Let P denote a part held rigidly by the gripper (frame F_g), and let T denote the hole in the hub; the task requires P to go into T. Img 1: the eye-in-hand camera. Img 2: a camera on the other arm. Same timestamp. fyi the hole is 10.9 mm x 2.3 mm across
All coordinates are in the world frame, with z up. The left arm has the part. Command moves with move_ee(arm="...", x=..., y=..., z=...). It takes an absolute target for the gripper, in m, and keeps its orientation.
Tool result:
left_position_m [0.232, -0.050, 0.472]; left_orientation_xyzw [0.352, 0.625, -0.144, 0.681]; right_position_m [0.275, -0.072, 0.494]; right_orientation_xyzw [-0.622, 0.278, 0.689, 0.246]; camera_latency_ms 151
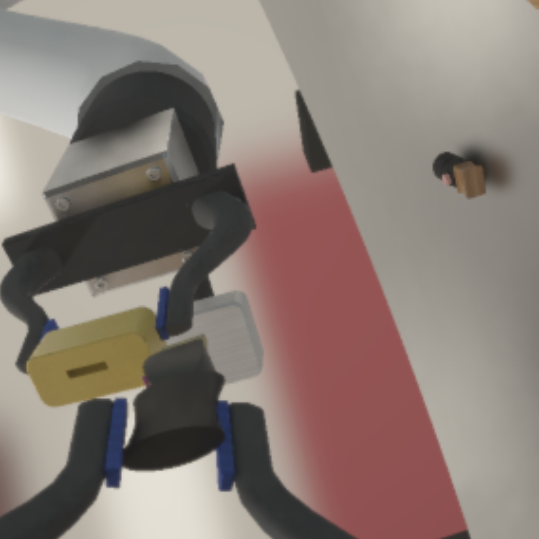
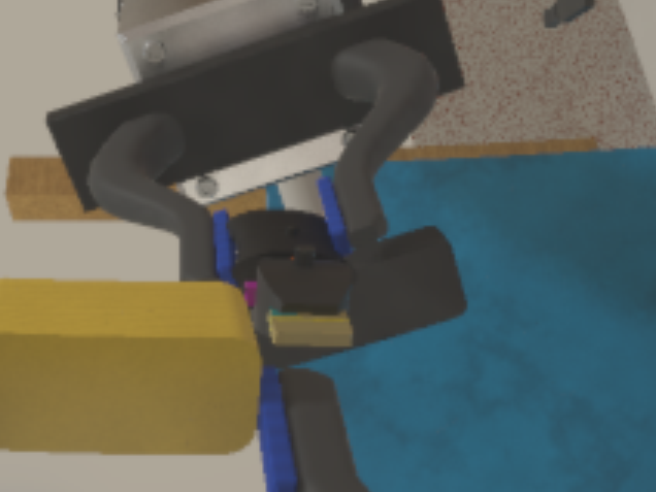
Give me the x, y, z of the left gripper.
[0.232, -0.050, 0.472]
